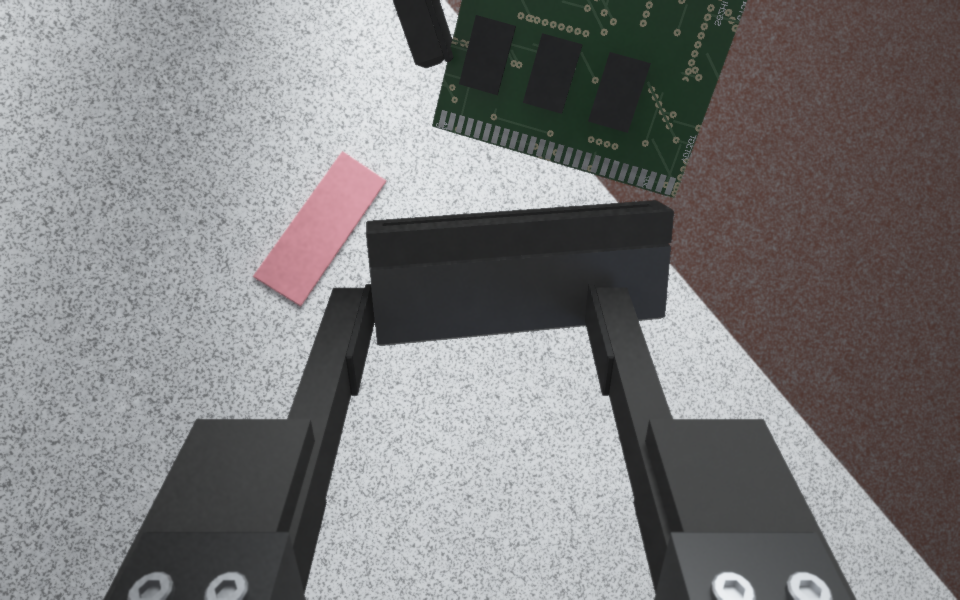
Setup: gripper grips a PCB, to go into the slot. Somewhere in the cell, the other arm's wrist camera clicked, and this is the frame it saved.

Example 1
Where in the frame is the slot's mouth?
[520, 214]
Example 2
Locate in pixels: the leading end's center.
[551, 161]
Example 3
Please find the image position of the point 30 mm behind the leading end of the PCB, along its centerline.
[595, 13]
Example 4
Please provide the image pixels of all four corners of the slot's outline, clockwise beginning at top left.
[384, 223], [646, 204], [650, 206], [384, 225]
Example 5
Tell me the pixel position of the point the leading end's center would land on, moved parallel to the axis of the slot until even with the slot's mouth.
[550, 196]
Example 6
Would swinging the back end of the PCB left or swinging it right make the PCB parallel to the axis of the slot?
Left
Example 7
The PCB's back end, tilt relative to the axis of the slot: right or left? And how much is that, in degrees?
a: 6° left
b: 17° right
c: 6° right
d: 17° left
b
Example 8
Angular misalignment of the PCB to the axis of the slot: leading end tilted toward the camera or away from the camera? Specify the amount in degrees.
Toward, 5°
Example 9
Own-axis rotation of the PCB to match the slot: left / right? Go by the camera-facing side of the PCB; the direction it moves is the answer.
Right
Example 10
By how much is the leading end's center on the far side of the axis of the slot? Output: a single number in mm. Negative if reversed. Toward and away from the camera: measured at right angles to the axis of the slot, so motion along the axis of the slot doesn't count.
14.9
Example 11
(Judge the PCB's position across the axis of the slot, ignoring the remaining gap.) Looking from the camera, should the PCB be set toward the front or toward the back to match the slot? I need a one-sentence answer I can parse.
It should be set toward the front.
